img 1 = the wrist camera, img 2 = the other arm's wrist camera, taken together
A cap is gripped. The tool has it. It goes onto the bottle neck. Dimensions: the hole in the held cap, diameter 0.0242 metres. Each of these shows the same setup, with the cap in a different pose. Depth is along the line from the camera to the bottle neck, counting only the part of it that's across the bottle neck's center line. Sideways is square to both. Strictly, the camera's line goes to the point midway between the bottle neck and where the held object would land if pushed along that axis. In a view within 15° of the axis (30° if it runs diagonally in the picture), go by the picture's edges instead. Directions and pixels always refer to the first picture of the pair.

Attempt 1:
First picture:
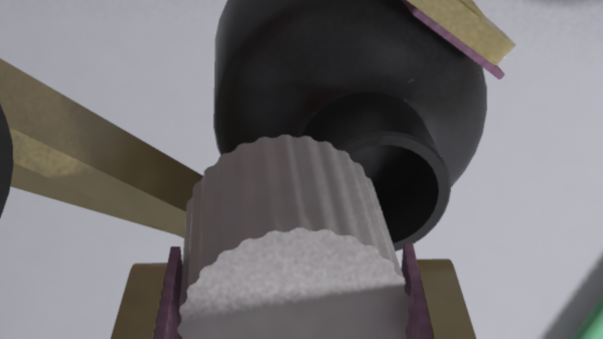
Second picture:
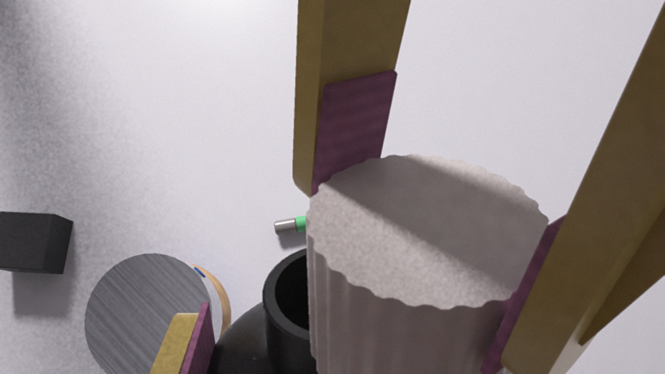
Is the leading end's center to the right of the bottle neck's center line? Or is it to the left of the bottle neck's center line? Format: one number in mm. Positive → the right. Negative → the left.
-14.9
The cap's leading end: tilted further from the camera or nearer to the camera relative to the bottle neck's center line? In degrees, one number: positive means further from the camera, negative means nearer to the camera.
0
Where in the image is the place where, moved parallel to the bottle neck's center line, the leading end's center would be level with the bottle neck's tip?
[282, 218]

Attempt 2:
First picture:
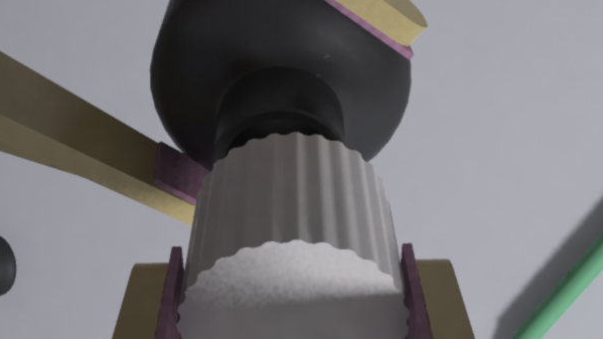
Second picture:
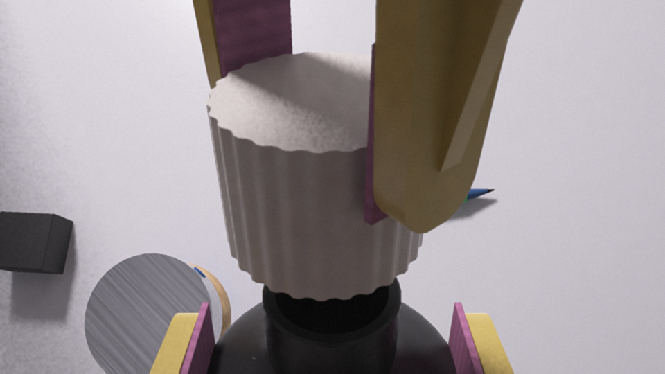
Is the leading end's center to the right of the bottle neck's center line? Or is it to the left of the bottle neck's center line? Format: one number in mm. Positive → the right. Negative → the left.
1.9
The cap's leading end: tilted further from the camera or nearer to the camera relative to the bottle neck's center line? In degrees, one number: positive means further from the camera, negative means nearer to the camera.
0
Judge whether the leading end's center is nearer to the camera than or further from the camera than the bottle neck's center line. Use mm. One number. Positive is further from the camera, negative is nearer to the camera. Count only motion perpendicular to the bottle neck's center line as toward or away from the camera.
0.3
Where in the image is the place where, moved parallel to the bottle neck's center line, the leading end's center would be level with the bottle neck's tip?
[292, 167]

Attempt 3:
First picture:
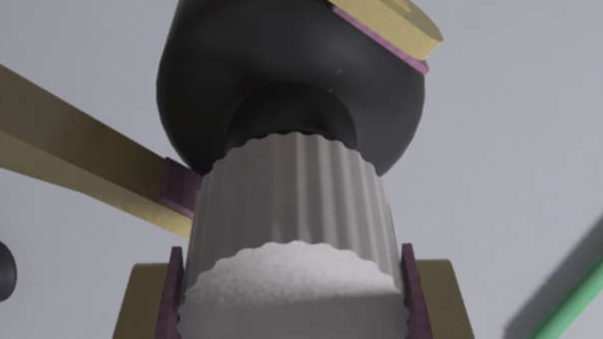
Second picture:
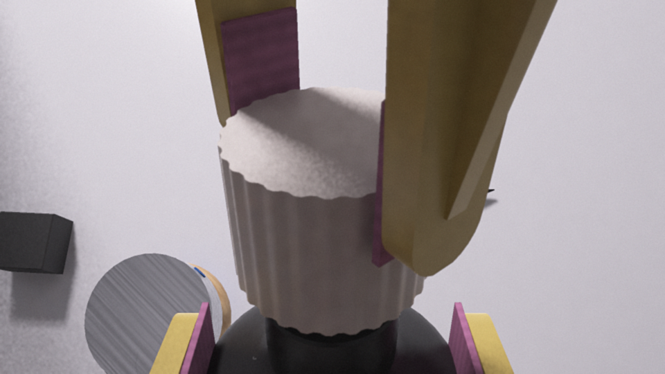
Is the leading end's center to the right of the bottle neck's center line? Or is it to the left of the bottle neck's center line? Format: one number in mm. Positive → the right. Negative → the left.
0.0
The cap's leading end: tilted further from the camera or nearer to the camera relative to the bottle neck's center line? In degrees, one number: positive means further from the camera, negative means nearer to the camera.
0
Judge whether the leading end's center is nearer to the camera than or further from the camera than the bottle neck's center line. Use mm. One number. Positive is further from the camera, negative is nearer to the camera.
0.0
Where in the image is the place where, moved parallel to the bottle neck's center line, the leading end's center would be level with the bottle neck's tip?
[291, 186]

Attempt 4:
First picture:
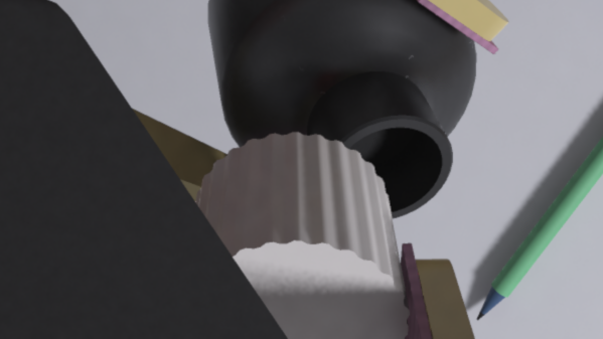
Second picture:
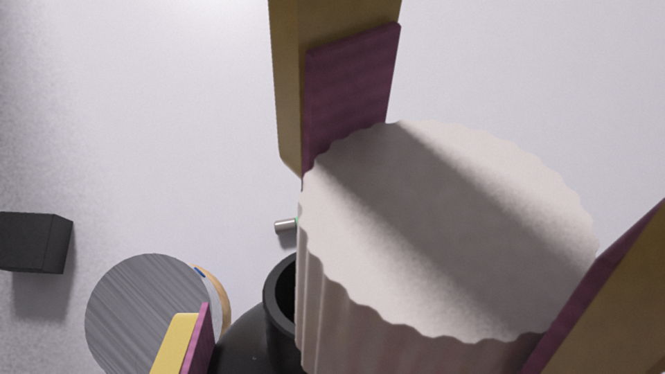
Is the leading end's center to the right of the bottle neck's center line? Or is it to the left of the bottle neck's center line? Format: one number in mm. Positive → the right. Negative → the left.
-16.3
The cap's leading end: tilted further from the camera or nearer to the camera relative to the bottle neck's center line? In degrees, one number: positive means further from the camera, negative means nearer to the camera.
6
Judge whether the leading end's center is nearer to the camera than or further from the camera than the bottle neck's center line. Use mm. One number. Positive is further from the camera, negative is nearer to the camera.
-6.4
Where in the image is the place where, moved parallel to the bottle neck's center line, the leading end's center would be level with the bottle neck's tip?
[283, 177]

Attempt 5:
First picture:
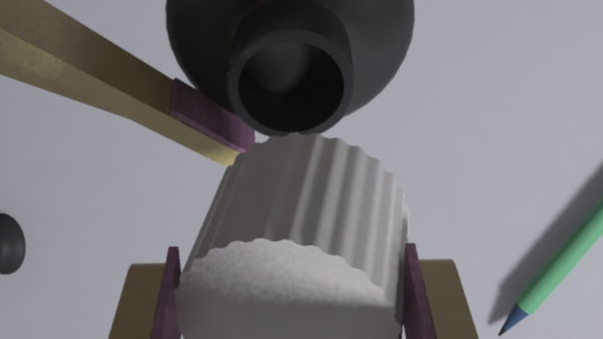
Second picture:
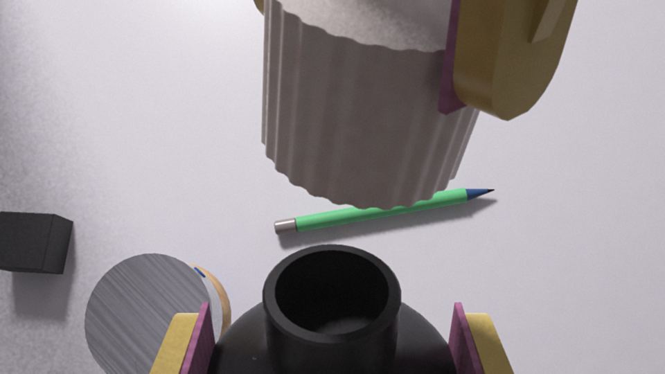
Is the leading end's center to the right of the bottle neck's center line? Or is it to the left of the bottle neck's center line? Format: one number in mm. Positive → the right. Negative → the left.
2.7
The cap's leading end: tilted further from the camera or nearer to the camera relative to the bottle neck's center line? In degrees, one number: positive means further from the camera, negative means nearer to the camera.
0
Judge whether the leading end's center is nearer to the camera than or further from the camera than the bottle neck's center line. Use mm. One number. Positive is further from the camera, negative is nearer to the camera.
7.9
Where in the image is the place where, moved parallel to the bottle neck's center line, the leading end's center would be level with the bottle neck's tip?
[307, 126]

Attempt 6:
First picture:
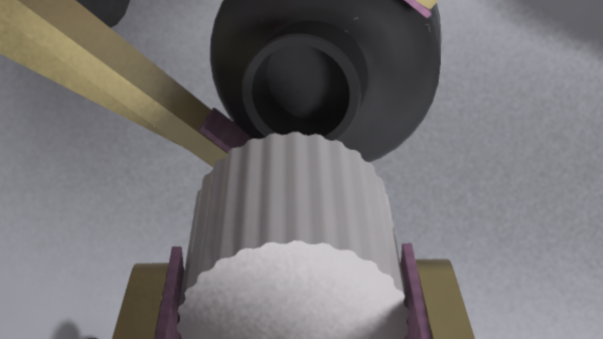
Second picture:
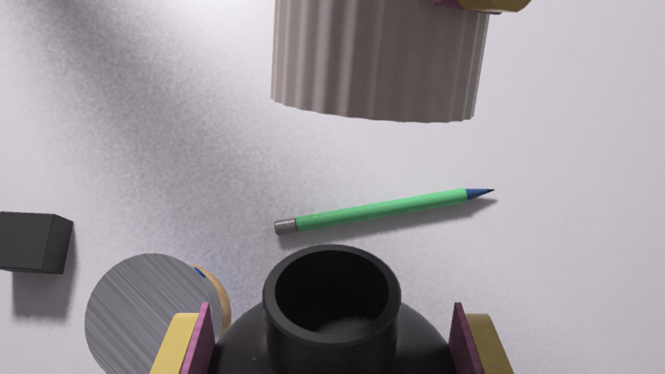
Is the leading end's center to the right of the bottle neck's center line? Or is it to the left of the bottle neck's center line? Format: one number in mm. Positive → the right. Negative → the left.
8.1
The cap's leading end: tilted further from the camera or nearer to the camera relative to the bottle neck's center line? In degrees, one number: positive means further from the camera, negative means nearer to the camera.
-9
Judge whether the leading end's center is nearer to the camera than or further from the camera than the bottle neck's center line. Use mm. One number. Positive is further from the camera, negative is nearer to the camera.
7.4
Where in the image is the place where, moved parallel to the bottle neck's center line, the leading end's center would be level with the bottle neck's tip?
[321, 148]
